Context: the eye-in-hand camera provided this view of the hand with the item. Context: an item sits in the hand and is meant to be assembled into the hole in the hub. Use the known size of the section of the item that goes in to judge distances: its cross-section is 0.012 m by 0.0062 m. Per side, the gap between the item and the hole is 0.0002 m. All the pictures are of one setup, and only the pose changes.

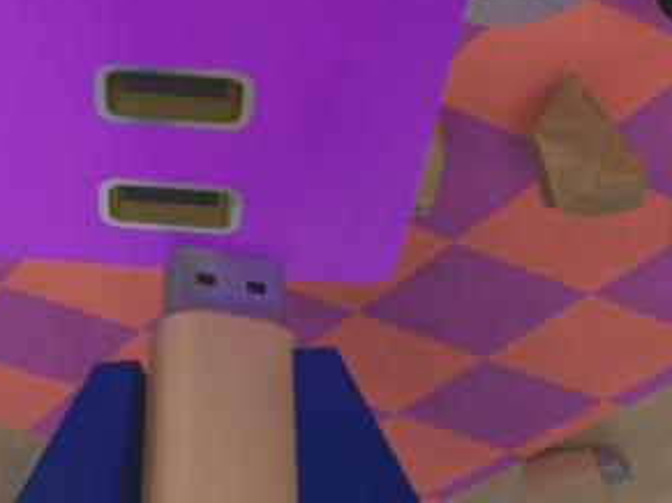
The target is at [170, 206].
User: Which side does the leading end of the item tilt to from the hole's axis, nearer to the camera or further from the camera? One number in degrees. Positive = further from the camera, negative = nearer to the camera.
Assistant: 1
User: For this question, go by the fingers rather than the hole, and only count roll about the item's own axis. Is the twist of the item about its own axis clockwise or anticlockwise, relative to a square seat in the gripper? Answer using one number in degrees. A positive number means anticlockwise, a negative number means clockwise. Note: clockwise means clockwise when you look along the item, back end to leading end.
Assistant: -26
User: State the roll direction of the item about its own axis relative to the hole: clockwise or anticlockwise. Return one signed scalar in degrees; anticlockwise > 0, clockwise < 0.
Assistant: -13
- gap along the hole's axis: 0.4 mm

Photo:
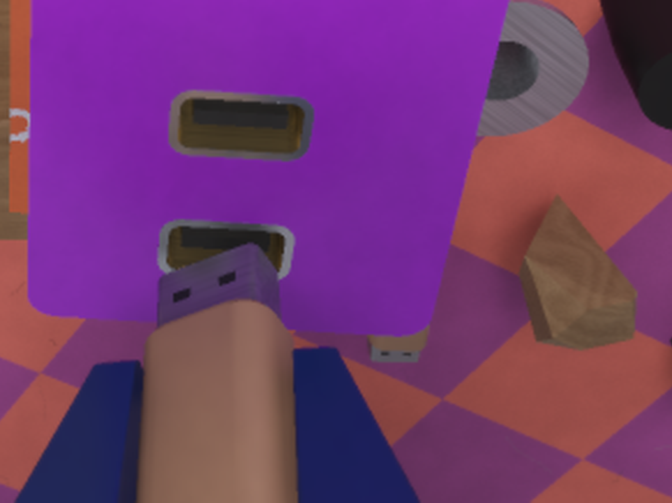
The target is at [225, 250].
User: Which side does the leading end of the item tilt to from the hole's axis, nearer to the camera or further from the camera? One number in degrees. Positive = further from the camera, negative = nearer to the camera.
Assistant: 0
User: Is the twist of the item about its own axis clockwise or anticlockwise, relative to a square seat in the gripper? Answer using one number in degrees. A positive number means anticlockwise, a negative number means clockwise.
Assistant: 18
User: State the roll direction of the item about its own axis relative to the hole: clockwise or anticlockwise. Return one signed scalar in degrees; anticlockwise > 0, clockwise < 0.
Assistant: 33
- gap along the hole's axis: 1.7 mm

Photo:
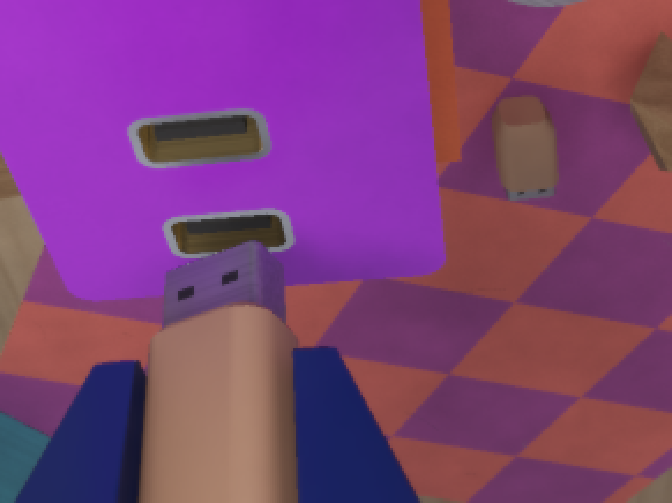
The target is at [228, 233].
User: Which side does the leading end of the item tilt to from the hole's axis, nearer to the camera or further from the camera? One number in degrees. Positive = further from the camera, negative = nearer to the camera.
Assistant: 4
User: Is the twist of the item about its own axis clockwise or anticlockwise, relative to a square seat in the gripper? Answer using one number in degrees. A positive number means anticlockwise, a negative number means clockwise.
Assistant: 23
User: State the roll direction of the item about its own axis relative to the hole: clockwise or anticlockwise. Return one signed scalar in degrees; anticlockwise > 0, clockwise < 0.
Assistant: 23
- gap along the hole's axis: 5.8 mm

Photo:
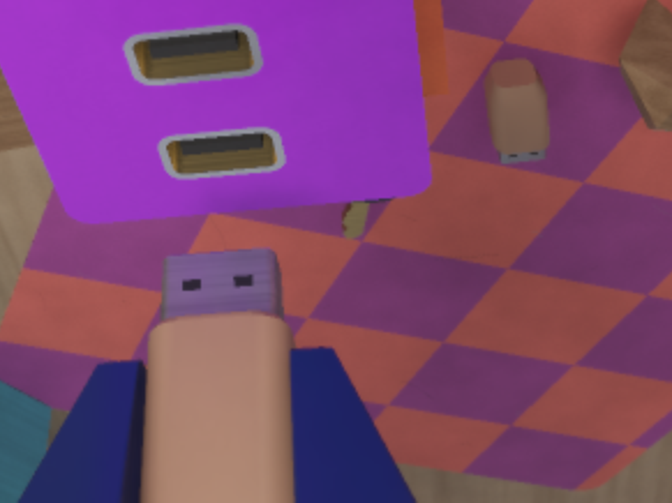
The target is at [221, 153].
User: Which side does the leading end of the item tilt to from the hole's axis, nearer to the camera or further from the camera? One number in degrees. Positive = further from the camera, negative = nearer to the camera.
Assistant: 0
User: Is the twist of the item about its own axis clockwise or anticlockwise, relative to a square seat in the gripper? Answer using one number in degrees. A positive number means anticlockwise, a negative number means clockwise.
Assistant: 0
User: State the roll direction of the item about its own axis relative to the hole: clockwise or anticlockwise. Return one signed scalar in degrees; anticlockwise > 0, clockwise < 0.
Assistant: 0
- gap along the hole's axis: 12.6 mm

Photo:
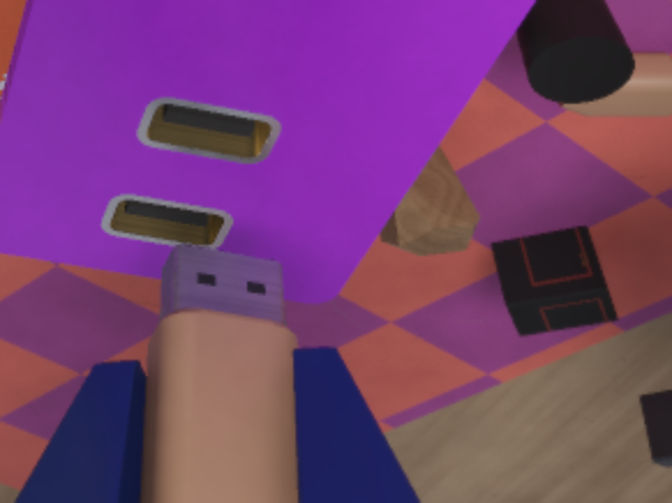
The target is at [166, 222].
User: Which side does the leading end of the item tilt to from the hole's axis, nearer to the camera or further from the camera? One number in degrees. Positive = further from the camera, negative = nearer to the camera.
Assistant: 0
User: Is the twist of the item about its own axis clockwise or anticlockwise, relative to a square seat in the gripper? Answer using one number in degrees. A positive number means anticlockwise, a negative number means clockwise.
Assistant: -27
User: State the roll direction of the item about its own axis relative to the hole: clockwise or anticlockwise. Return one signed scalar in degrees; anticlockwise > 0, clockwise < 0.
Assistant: -1
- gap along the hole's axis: 6.7 mm

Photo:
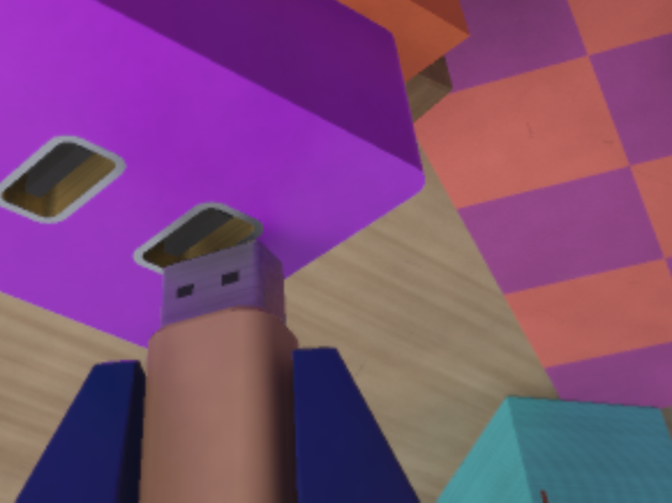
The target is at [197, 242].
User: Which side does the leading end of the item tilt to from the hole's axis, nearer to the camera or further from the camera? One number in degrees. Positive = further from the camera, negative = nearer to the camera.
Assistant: 0
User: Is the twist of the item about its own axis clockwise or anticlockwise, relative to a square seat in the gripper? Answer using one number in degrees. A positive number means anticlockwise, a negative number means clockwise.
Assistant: 20
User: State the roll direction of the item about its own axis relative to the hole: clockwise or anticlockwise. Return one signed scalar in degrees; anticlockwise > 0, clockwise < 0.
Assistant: -22
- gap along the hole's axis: 1.4 mm

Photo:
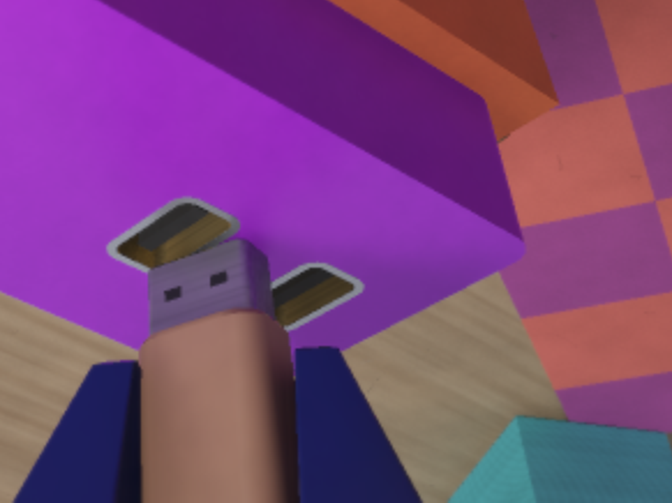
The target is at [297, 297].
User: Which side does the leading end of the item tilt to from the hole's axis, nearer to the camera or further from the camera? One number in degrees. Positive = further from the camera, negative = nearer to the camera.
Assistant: -4
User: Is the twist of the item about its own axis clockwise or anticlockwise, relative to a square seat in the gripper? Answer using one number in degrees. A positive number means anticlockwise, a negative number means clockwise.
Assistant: 18
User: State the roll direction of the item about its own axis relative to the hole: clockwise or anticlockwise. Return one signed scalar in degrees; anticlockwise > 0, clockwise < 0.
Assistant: -21
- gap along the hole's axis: 0.7 mm

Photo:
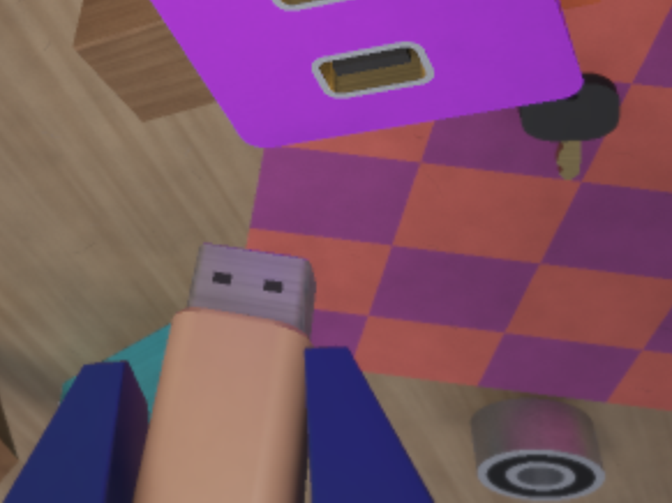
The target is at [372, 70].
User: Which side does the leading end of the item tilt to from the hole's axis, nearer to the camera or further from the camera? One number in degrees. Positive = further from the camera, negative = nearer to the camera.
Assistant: -2
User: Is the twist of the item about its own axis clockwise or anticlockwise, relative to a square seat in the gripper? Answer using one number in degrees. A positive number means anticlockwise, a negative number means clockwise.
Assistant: 0
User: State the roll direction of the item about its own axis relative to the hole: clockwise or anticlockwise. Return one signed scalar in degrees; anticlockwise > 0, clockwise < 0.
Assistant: -13
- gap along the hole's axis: 23.9 mm
